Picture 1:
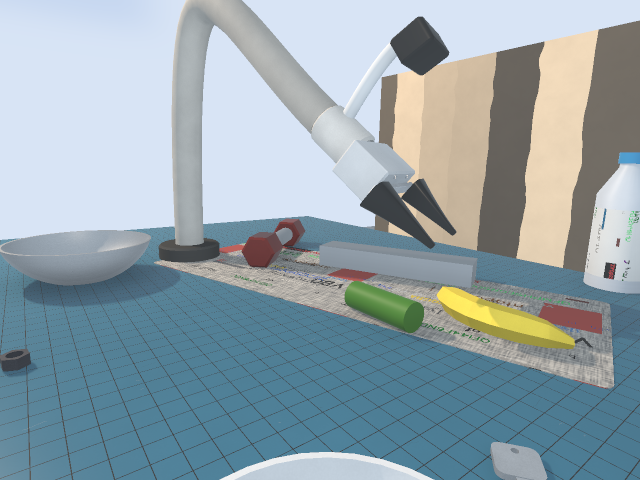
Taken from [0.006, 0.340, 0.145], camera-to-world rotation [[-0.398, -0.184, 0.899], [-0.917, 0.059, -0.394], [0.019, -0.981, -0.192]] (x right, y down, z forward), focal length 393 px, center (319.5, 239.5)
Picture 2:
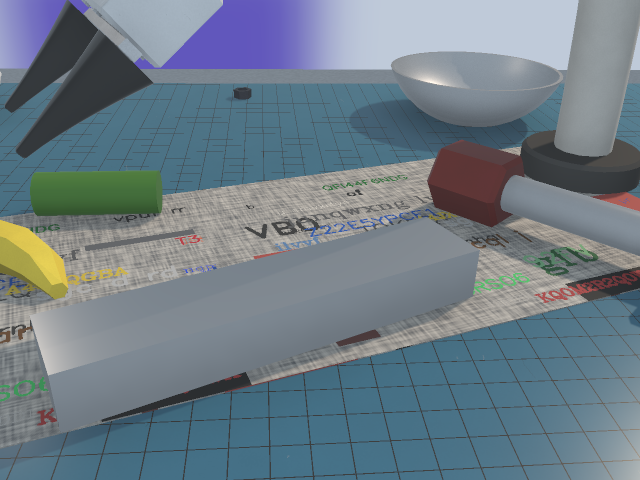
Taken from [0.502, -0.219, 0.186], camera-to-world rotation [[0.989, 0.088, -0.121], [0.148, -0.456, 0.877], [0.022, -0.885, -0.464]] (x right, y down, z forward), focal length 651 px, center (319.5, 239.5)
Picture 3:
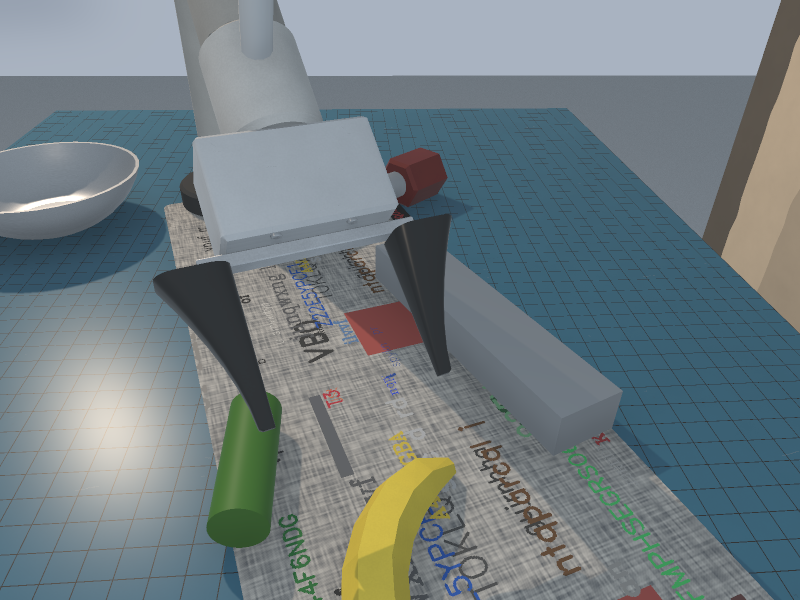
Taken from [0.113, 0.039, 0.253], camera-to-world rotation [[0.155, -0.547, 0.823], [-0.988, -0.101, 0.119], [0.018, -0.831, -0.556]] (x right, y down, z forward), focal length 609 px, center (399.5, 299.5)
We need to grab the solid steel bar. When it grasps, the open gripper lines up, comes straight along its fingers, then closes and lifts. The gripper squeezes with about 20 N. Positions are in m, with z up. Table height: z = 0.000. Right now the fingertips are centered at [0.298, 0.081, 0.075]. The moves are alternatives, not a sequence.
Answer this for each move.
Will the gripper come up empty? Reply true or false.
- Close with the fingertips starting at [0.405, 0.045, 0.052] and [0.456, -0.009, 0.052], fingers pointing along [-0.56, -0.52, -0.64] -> true
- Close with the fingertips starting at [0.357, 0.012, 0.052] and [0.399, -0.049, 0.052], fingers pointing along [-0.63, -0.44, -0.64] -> true
